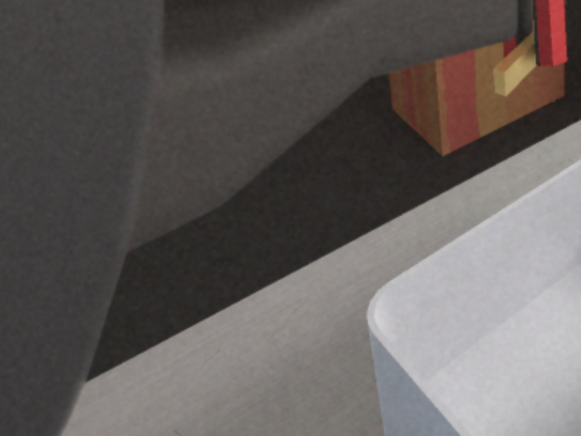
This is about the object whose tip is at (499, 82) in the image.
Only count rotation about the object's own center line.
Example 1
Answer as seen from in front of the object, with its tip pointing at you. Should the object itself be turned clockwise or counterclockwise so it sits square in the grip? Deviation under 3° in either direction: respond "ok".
counterclockwise
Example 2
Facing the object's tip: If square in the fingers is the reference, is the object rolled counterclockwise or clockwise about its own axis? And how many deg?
16° clockwise
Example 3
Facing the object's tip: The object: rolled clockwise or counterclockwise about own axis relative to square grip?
clockwise
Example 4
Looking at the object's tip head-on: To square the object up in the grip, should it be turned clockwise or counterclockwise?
counterclockwise
